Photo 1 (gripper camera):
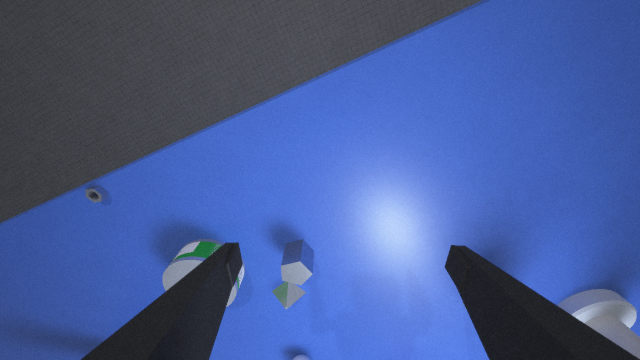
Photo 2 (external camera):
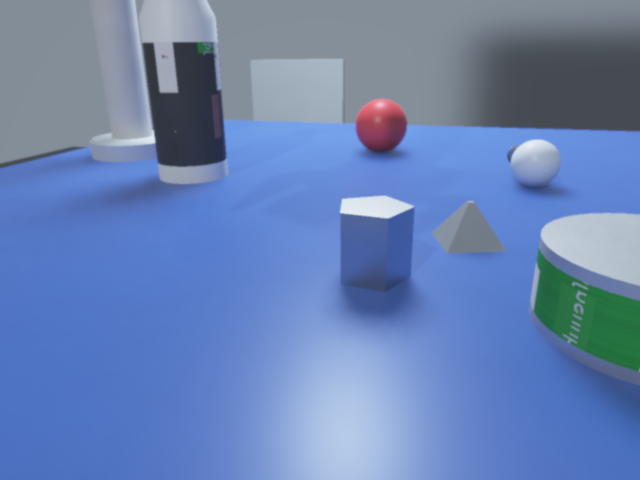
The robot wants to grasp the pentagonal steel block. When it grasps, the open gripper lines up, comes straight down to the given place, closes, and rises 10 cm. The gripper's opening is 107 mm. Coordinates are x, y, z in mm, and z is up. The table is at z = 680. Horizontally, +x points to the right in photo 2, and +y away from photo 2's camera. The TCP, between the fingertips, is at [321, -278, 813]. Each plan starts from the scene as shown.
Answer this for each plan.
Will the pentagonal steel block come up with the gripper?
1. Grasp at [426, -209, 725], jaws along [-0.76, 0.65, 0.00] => No
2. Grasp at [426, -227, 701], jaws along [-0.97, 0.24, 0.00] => Yes
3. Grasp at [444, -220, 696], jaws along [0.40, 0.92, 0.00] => Yes
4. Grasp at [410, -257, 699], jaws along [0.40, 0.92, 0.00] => No
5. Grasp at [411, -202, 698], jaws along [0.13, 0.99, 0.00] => Yes
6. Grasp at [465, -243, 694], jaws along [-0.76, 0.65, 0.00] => No
